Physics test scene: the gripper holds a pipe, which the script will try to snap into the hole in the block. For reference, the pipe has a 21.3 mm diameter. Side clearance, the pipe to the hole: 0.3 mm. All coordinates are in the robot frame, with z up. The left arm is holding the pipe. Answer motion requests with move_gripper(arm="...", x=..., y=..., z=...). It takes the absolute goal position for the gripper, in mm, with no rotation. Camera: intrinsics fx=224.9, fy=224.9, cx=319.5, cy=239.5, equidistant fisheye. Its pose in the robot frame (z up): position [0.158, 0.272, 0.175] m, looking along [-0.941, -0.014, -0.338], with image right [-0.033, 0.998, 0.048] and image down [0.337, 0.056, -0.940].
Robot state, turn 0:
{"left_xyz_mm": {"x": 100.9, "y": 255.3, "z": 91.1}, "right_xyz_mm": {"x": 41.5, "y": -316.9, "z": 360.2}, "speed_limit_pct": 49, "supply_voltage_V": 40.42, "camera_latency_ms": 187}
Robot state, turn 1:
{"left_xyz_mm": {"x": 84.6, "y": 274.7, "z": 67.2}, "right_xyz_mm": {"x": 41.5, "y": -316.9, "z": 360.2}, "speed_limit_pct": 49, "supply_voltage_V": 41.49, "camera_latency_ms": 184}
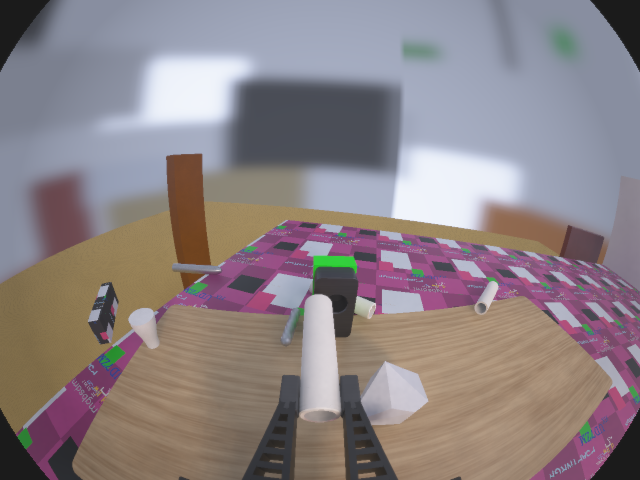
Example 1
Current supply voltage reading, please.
41.49 V
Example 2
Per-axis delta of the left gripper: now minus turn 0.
{"x": -16.3, "y": 19.4, "z": -23.9}
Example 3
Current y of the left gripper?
274.7
